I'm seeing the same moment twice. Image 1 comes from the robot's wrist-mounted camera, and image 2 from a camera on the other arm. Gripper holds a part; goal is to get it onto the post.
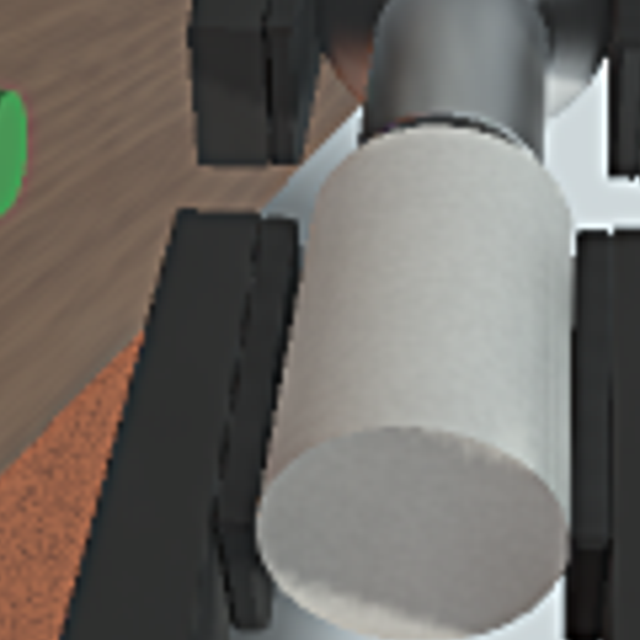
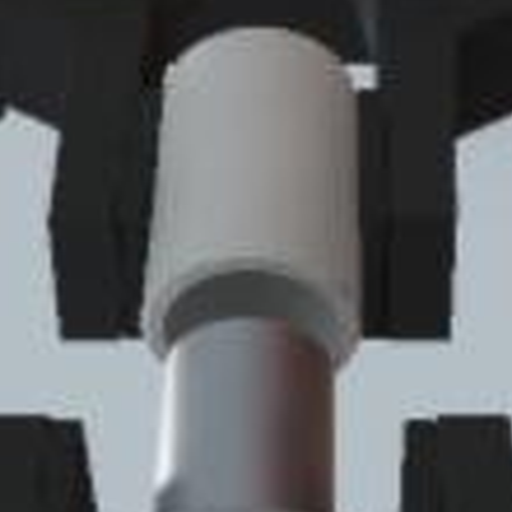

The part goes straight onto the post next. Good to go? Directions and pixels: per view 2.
Yes. It's lined up and straight, so slide it straight on.
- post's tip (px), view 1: (447, 190)
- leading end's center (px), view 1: (443, 228)
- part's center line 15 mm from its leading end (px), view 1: (427, 385)
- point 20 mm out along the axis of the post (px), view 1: (426, 395)
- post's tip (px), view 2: (250, 372)
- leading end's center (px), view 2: (251, 331)
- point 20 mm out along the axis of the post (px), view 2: (257, 192)
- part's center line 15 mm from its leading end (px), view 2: (257, 199)
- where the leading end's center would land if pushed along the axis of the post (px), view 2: (250, 372)
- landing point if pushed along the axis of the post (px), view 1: (447, 190)
